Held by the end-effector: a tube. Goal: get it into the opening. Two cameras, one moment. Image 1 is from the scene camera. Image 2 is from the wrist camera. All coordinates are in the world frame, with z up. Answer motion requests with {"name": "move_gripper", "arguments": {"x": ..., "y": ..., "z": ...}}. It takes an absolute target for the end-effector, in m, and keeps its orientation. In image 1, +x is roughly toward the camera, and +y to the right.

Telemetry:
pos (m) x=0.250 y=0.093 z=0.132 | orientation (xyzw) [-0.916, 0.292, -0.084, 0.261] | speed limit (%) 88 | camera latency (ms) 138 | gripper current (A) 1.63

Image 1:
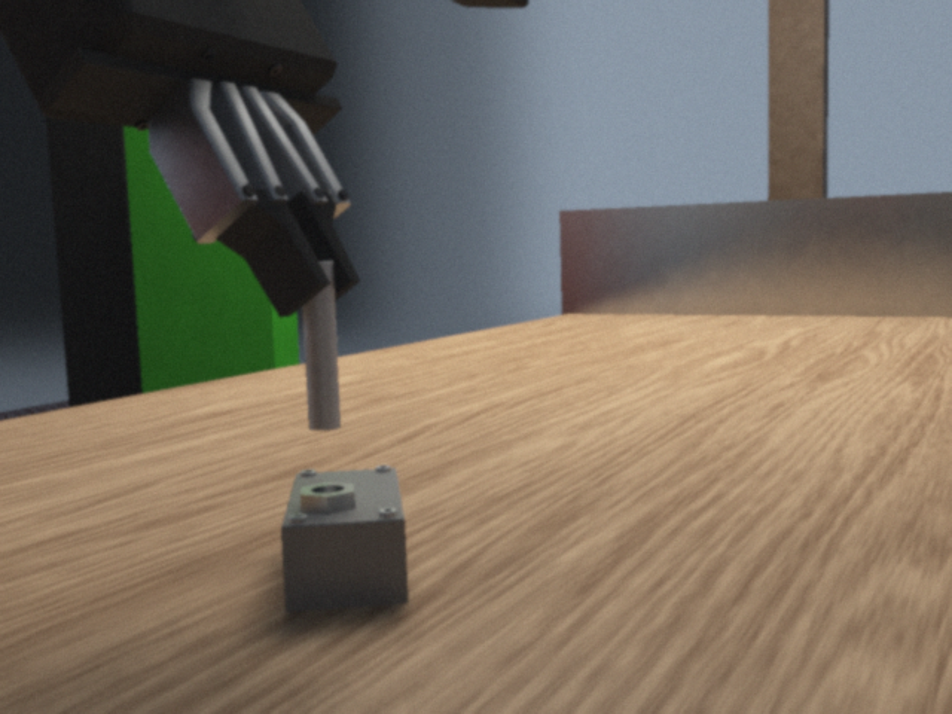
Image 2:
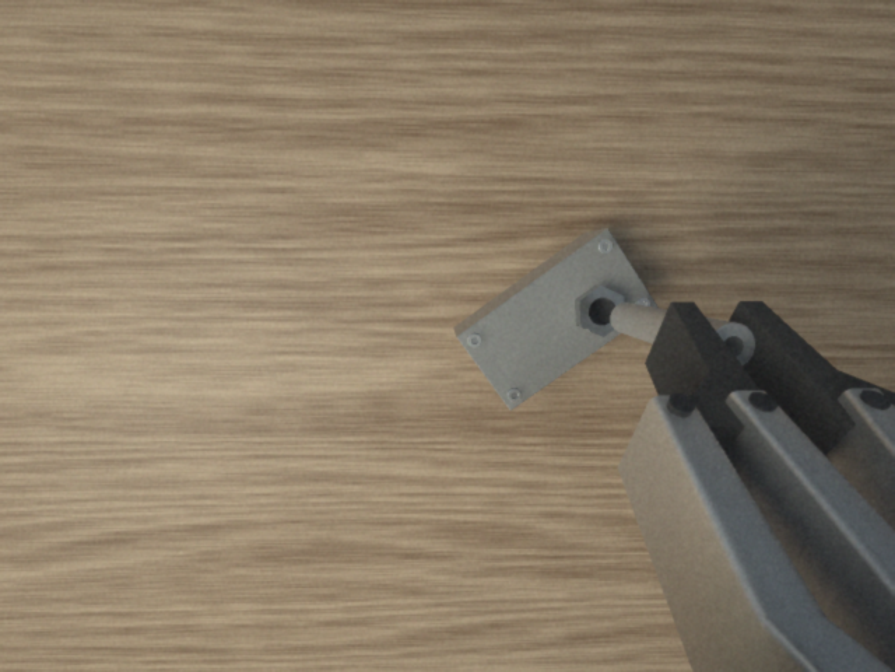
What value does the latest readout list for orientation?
[-0.916, 0.292, -0.084, 0.261]

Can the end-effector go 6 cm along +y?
{"name": "move_gripper", "arguments": {"x": 0.250, "y": 0.153, "z": 0.132}}
